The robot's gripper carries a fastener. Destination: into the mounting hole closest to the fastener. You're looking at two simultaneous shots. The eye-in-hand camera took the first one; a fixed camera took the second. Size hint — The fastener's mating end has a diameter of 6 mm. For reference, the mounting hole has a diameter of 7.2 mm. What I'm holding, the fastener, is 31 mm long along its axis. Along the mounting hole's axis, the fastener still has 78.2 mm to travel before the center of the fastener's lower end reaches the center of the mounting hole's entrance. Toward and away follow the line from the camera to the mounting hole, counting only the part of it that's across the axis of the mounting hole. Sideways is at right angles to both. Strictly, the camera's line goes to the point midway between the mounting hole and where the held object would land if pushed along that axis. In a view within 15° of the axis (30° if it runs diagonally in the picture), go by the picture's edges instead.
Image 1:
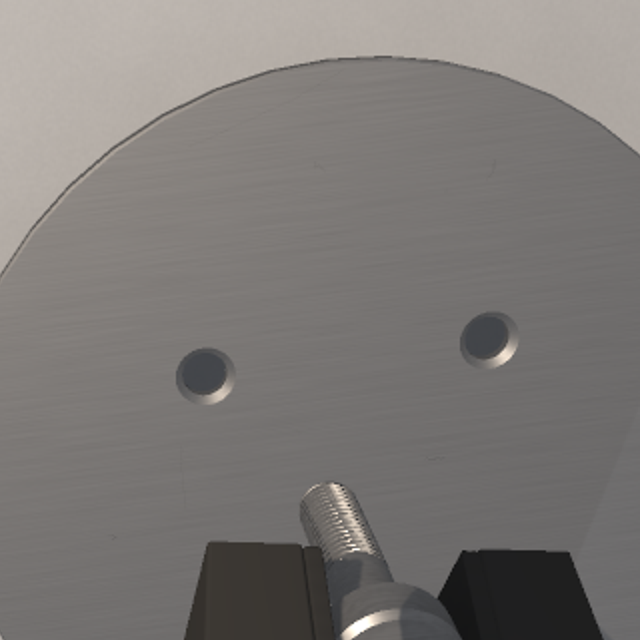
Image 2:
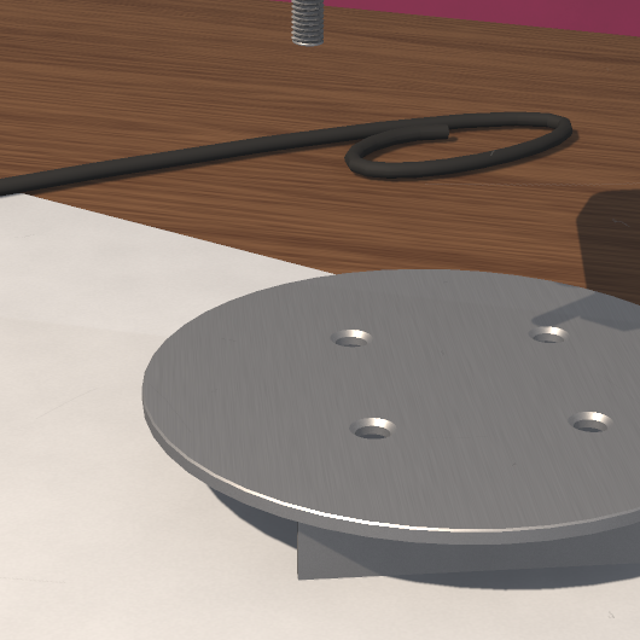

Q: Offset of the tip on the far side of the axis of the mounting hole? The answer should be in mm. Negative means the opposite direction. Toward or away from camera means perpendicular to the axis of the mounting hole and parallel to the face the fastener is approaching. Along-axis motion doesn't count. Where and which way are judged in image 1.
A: -11.5
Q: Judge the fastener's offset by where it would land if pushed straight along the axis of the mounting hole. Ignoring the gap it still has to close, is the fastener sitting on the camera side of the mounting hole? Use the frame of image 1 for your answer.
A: Yes
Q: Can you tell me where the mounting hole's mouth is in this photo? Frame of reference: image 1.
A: (205, 376)
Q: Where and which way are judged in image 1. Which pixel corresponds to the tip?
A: (327, 507)
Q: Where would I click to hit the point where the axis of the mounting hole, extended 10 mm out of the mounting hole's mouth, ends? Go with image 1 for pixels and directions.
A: (213, 398)
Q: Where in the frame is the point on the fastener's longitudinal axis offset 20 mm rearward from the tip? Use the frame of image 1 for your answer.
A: (368, 606)
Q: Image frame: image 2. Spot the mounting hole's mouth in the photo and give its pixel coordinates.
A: (373, 428)
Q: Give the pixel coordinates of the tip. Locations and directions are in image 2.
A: (307, 42)
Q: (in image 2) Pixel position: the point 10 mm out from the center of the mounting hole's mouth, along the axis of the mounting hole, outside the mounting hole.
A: (374, 383)
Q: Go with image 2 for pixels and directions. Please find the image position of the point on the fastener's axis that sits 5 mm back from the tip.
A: (307, 15)
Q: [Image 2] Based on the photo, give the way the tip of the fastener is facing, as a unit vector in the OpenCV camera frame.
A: [-0.08, 0.88, 0.47]
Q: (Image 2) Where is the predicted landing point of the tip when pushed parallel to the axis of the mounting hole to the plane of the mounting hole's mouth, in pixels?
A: (305, 422)
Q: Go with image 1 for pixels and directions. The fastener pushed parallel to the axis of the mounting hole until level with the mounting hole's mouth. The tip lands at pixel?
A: (221, 293)
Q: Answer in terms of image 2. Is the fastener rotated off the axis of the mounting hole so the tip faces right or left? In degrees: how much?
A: right, 0.1°
